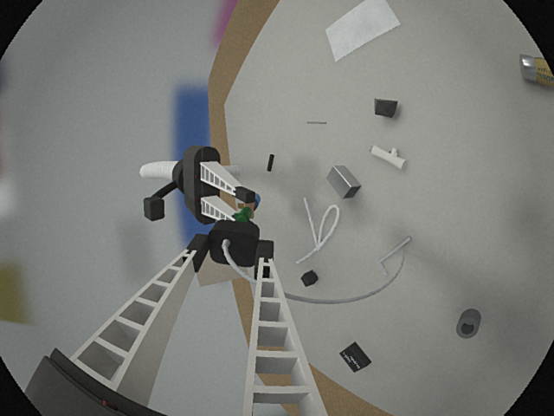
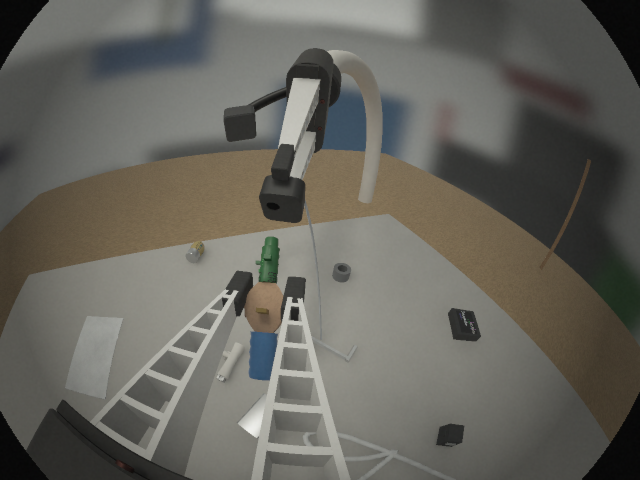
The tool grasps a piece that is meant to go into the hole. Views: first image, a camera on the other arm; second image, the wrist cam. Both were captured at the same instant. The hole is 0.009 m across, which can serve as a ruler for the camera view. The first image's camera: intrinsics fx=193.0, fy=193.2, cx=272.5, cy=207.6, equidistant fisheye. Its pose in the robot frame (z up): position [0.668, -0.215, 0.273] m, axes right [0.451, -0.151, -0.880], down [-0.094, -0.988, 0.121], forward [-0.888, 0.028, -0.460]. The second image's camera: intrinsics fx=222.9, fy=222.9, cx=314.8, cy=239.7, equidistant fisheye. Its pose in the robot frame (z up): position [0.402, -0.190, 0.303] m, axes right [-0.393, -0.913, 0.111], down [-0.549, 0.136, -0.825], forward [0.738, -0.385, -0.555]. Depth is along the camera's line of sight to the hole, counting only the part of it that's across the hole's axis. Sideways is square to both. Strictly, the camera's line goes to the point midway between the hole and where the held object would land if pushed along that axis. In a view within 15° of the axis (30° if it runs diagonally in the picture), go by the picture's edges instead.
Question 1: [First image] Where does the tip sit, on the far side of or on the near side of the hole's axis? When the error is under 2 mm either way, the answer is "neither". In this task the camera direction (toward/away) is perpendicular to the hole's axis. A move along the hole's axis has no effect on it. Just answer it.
Far side
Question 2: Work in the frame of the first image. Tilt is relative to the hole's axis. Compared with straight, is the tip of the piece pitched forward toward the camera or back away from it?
The tip is pitched forward toward the camera.
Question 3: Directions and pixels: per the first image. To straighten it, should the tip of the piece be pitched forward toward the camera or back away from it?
The tip should be pitched back away from the camera.
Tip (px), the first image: (241, 221)
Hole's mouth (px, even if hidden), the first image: (232, 230)
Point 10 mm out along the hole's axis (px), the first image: (235, 224)
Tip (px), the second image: (271, 239)
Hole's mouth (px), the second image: (272, 206)
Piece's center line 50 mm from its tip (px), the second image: (264, 321)
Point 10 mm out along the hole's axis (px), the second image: (269, 219)
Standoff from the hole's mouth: 22.5 mm
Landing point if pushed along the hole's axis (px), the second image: (279, 208)
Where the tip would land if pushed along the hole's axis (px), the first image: (235, 235)
